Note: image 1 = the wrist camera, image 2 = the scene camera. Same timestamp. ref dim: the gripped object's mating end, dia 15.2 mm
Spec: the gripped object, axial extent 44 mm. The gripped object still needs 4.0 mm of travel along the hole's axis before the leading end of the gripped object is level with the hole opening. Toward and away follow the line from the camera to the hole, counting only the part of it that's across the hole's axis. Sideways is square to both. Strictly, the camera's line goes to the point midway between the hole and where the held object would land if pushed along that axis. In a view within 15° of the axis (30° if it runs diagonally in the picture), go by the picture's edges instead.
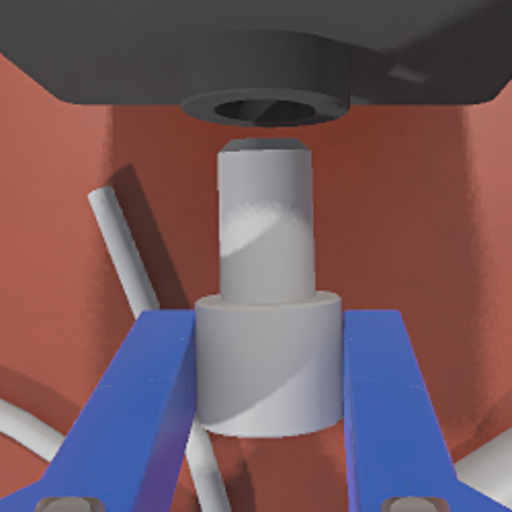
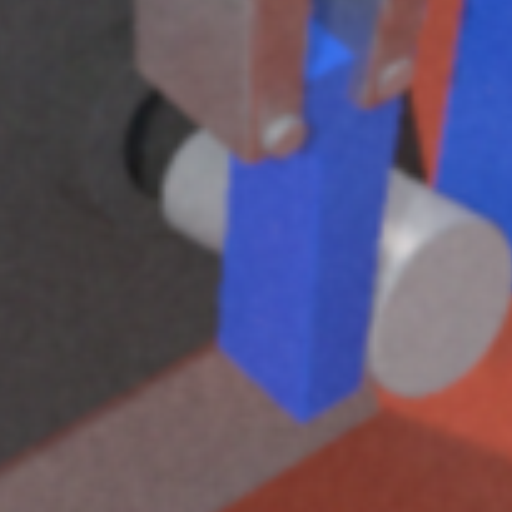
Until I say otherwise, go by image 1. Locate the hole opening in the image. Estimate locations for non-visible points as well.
(265, 111)
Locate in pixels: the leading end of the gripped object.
(264, 140)
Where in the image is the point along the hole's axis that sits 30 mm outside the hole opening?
(263, 302)
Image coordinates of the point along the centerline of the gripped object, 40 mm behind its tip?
(270, 391)
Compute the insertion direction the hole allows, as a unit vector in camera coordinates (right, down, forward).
[0.00, -0.98, 0.21]
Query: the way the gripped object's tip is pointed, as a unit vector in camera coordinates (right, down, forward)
[-0.03, -1.00, 0.09]
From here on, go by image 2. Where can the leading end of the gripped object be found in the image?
(200, 172)
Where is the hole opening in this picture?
(177, 137)
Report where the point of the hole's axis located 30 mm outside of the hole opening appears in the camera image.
(331, 205)
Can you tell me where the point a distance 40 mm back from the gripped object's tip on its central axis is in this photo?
(422, 296)
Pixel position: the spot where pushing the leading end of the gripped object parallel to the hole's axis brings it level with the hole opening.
(180, 163)
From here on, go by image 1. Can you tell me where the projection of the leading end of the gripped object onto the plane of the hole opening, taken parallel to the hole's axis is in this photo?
(264, 116)
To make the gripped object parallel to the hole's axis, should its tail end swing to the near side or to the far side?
near side
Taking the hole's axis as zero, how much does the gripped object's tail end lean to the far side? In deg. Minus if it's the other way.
7
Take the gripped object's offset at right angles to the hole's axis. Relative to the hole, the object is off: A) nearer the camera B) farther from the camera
B
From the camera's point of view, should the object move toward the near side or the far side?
Toward the near side.
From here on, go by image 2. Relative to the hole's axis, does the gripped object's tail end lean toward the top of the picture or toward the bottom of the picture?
down
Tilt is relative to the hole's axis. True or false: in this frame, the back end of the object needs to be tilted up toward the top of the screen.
True
